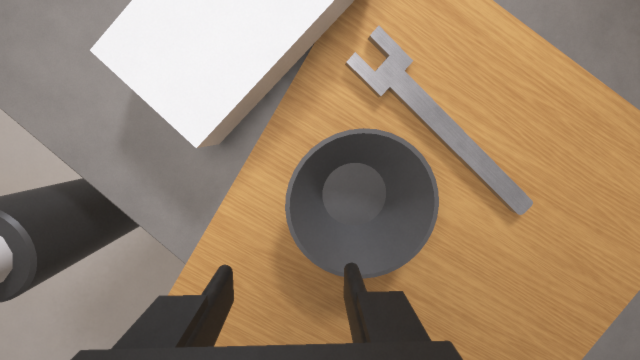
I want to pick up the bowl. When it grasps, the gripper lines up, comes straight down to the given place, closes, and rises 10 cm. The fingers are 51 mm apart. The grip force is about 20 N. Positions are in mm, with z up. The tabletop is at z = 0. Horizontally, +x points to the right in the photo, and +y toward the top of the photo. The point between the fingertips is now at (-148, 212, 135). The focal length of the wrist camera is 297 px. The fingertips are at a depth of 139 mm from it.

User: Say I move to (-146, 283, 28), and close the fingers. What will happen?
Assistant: A finger hits the bowl on the way in.

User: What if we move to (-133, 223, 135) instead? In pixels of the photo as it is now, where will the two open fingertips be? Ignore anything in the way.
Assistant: (267, 259) and (377, 258)

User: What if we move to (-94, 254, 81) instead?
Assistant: (339, 175) and (420, 175)

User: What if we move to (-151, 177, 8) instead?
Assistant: (268, 248) and (324, 247)

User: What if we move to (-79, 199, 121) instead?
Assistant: (374, 290) and (468, 288)
